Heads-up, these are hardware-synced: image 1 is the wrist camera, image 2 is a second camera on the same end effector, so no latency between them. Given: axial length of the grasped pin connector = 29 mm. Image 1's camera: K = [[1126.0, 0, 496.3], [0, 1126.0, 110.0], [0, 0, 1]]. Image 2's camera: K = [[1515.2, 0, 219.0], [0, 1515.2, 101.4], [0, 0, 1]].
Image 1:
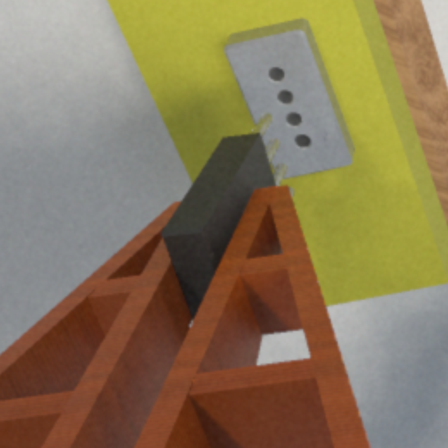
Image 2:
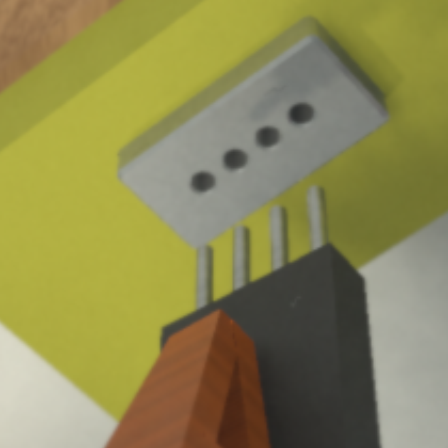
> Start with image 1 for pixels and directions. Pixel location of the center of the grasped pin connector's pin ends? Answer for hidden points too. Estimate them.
(278, 155)

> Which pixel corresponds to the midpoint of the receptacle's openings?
(289, 109)

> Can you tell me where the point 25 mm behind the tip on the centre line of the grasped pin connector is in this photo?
(215, 272)

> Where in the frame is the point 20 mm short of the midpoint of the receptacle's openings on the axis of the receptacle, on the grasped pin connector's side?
(263, 199)

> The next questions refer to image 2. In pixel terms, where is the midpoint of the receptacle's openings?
(252, 149)

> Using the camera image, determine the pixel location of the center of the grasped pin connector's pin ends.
(259, 222)

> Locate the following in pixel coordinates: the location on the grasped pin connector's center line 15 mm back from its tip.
(262, 370)

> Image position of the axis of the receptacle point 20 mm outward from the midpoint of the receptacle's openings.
(264, 303)

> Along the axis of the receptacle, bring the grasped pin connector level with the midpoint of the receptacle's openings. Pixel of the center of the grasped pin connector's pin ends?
(253, 146)

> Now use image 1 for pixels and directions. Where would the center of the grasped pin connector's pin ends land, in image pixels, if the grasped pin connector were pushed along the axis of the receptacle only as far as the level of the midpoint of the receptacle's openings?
(291, 110)

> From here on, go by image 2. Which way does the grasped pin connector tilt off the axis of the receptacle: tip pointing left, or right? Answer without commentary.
Right

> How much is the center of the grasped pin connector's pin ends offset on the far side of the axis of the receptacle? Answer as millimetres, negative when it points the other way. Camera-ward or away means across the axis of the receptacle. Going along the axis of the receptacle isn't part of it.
0

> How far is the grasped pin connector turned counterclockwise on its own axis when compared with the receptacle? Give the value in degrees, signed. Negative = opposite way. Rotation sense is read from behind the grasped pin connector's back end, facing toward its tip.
-3

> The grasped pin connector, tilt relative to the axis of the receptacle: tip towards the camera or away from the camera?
Towards

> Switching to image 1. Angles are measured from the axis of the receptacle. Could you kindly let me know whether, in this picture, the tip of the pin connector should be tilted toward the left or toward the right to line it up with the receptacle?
The tip should be tilted toward the left.

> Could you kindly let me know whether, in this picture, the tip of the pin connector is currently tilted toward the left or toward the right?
The tip is tilted toward the right.
